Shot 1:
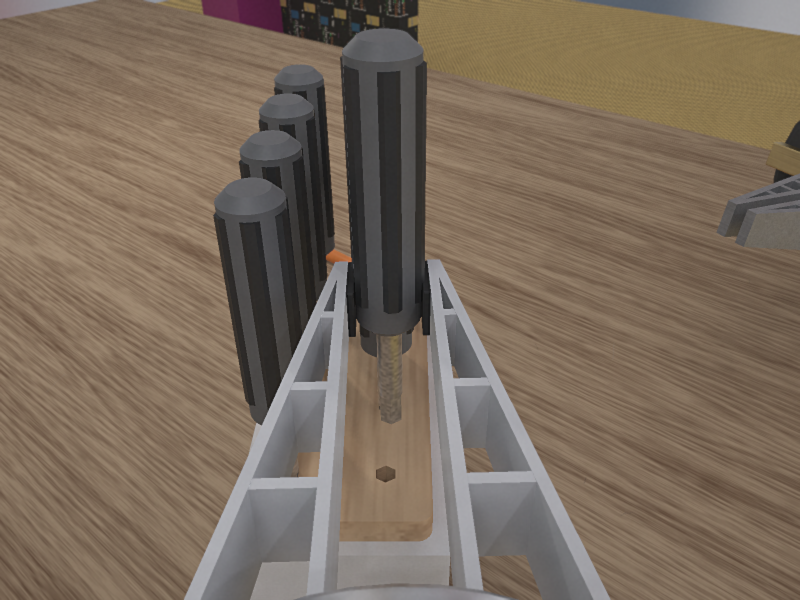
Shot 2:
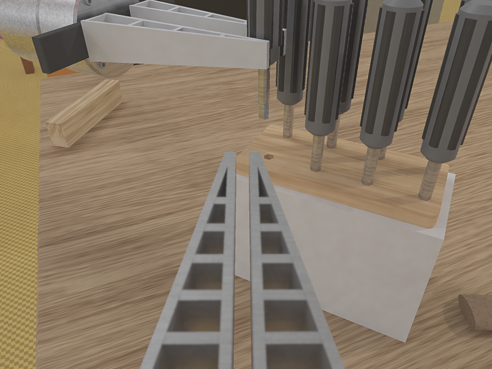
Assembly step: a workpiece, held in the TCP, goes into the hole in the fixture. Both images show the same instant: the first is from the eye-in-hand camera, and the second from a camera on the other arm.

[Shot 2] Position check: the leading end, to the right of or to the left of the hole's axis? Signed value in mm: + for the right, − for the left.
-3.9

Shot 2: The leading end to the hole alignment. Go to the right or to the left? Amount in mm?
Right, 3.9 mm

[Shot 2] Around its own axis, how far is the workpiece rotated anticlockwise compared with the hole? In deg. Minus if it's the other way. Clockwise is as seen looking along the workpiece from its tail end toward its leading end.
+2

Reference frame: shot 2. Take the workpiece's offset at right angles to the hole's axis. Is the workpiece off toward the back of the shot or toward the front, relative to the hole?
Toward the front

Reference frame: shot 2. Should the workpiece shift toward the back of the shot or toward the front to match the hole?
Toward the back
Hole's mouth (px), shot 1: (385, 473)
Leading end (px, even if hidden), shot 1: (391, 417)
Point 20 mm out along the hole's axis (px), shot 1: (384, 428)
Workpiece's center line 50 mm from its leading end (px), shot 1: (387, 271)
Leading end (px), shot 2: (263, 117)
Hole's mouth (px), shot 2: (268, 156)
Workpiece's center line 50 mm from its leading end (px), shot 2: (264, 31)
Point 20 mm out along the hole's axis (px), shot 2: (269, 128)
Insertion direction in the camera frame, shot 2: [0.01, 0.81, 0.58]
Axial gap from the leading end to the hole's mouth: 27.7 mm
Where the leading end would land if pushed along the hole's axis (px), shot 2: (262, 157)
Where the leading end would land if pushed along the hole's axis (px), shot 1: (392, 481)
